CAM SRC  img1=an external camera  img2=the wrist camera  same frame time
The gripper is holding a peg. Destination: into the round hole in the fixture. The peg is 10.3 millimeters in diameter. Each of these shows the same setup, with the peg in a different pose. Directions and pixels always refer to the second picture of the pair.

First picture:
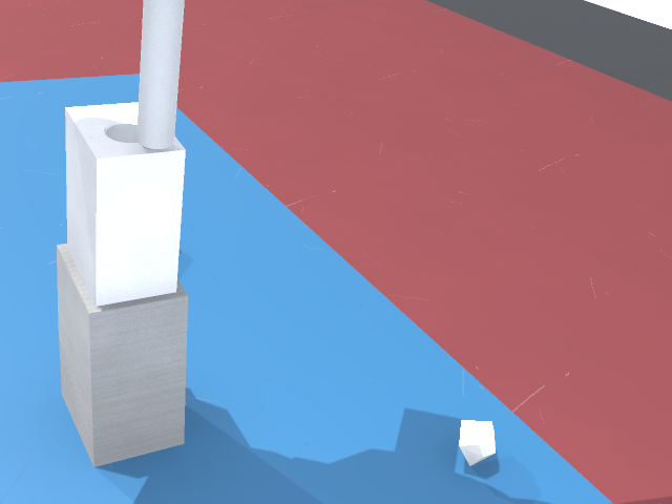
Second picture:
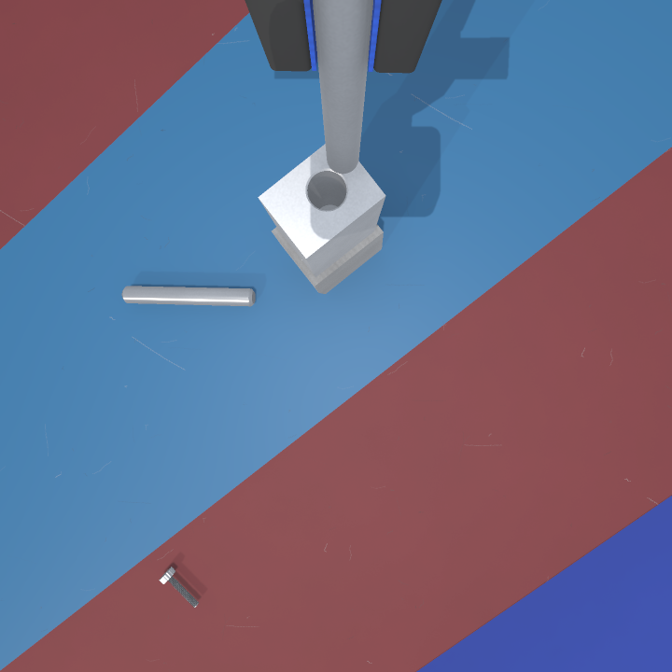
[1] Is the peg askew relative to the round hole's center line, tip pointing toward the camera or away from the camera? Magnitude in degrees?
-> Toward, 1 degree
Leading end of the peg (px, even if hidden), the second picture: [342, 159]
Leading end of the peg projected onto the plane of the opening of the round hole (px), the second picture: [342, 160]
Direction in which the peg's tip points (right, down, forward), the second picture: [0.01, 0.00, 1.00]
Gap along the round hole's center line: 0.2 mm

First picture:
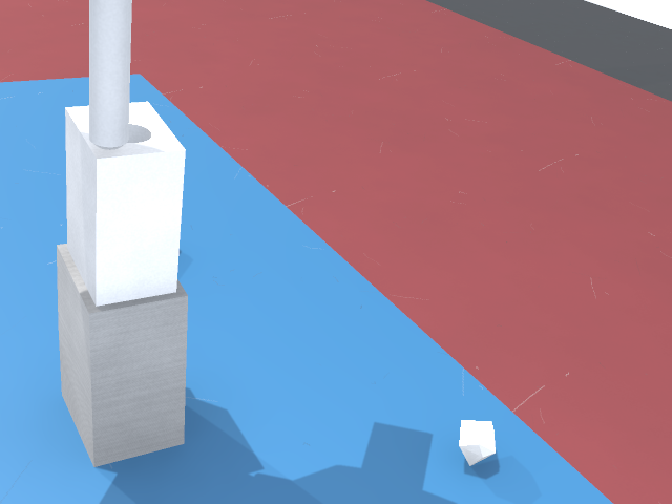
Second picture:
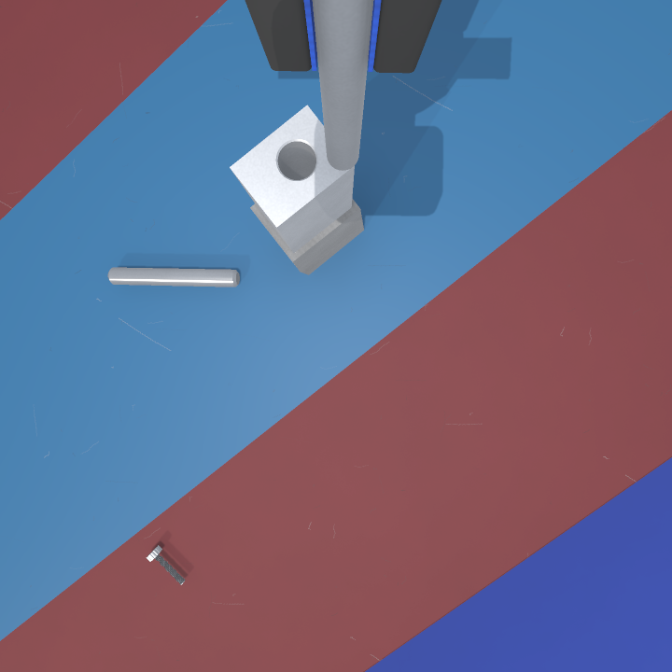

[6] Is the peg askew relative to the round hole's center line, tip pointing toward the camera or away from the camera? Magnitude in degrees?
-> 0 degrees
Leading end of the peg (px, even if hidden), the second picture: [342, 156]
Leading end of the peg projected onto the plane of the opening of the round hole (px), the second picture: [342, 160]
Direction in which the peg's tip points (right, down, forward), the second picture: [0.02, -0.02, 1.00]
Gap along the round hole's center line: 3.1 mm

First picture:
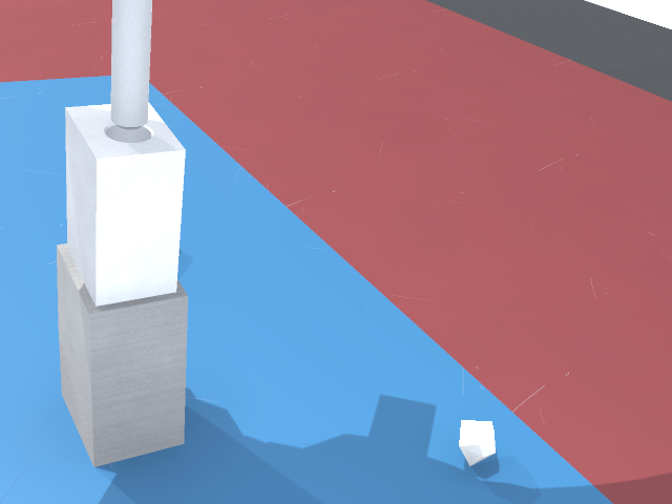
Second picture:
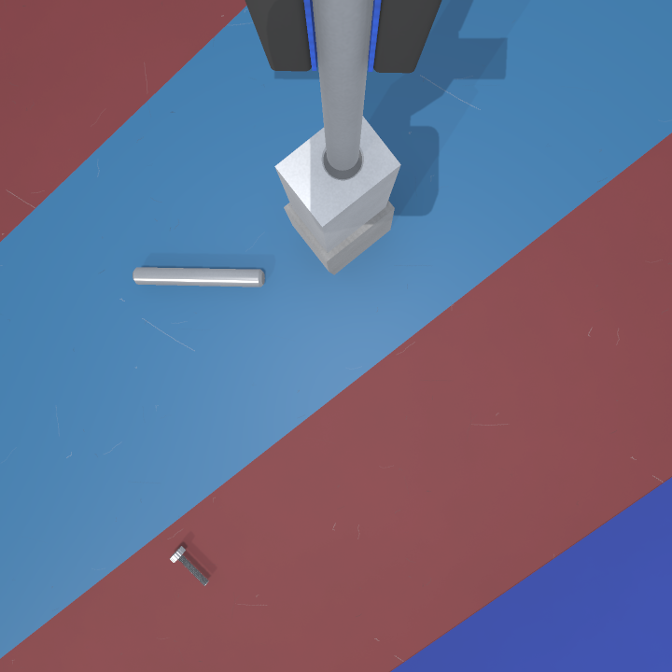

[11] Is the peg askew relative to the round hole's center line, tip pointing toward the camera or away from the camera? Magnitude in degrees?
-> 0 degrees
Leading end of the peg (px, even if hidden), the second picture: [342, 156]
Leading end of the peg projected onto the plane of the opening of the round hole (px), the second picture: [342, 159]
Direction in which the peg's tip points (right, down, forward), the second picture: [0.02, -0.02, 1.00]
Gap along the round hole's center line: 2.4 mm

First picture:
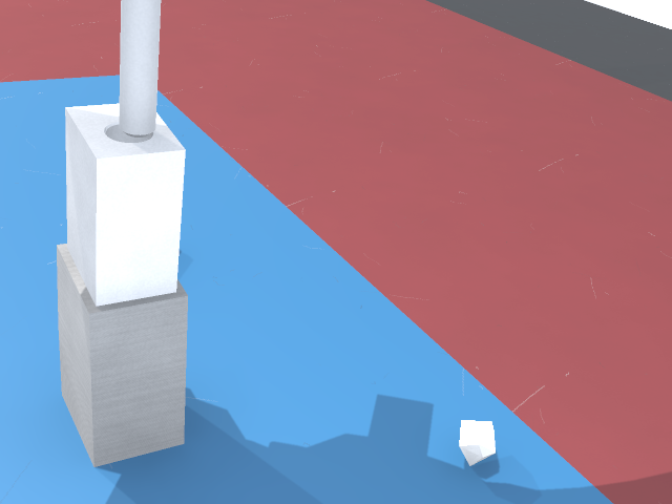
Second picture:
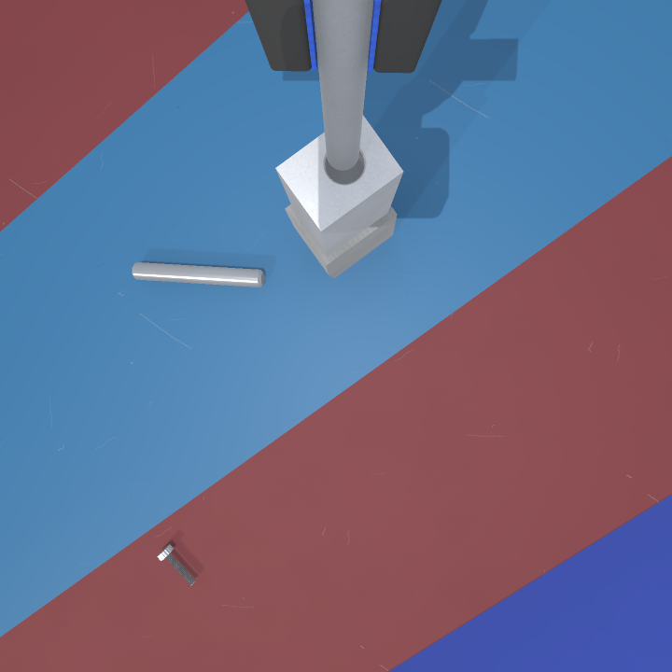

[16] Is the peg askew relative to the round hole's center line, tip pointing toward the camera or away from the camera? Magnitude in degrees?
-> 0 degrees
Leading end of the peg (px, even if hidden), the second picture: [342, 156]
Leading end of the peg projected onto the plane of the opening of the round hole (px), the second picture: [342, 156]
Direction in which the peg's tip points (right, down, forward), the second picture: [0.02, -0.02, 1.00]
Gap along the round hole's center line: 0.2 mm
